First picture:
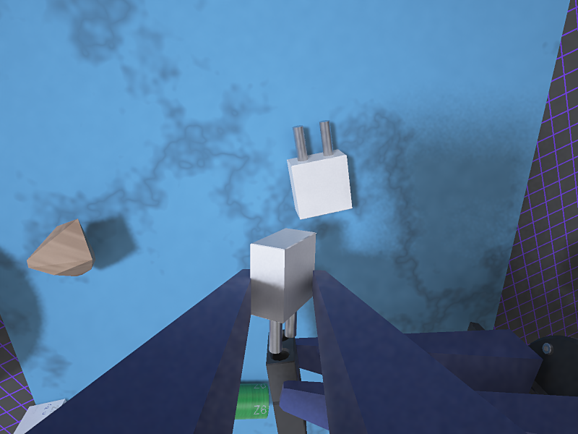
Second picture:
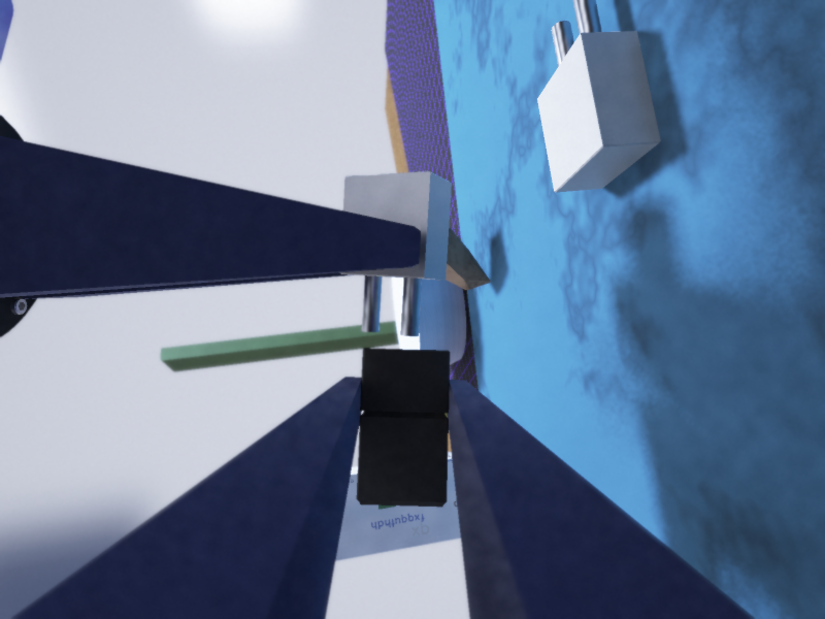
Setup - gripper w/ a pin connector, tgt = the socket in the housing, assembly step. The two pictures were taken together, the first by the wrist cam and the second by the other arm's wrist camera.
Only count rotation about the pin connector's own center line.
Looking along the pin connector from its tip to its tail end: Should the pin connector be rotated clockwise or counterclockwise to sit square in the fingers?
Clockwise
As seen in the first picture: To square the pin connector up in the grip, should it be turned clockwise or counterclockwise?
Counterclockwise
